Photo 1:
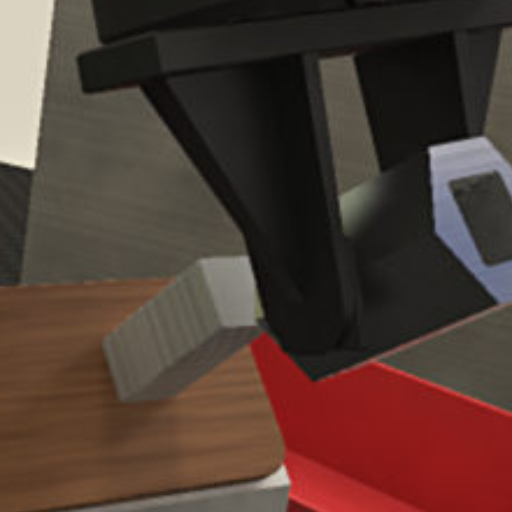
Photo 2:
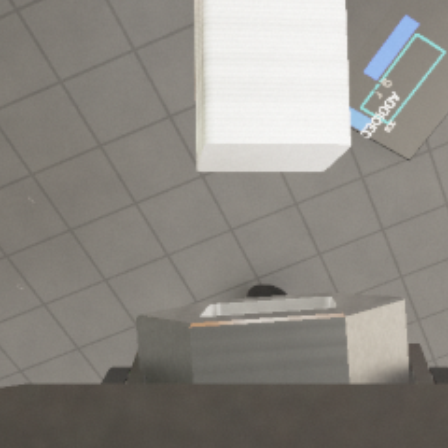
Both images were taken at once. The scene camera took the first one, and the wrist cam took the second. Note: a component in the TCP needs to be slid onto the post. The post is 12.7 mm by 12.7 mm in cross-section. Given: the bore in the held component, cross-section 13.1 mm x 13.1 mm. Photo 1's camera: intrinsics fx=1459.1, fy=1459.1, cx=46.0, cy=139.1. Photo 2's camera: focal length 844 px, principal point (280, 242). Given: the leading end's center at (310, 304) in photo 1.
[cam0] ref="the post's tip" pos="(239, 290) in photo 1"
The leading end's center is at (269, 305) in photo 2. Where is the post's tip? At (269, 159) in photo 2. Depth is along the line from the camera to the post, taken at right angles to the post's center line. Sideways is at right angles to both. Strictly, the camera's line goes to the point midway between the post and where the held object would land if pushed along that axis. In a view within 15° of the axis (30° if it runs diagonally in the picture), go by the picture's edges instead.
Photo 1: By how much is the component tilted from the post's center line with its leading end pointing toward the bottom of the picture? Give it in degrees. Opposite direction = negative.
-7
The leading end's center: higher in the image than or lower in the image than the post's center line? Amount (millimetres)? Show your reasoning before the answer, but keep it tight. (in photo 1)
Leading end at (310, 304), post at (239, 290)
Gap along the axis ≈ 13.2 mm
Pushed straight on, it lands at (261, 338)
Its miss has a component of 51.5 px toward the bottom of the picture
Scale that way ≈ 6.08 px/mm
Offset = 51.5 / 6.08 = 8.5 mm
Answer: 8.5 mm lower
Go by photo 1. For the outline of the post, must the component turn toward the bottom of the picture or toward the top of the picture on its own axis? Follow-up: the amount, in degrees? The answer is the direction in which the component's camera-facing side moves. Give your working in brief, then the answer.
Across its leading end, its midline runs from (281, 236) to (339, 374)
Matched to the post, that would run from (289, 235) to (331, 375)
So it's rolled about 10° toward the bottom of the picture
Answer: 10 degrees up
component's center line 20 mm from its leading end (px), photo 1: (401, 260)
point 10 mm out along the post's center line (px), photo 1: (274, 264)
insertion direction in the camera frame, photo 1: [-0.48, 0.51, 0.71]
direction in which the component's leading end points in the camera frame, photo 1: [-0.55, 0.41, 0.73]
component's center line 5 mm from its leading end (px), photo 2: (273, 355)
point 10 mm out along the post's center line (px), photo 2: (272, 267)
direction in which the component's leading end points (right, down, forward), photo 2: [-0.07, -1.00, -0.02]
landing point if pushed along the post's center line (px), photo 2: (266, 176)
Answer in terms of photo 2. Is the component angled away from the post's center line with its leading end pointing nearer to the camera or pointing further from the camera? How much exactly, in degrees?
7 degrees nearer
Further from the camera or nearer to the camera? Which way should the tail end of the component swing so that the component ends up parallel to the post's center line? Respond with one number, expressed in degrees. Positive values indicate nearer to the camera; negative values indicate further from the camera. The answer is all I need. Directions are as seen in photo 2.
7
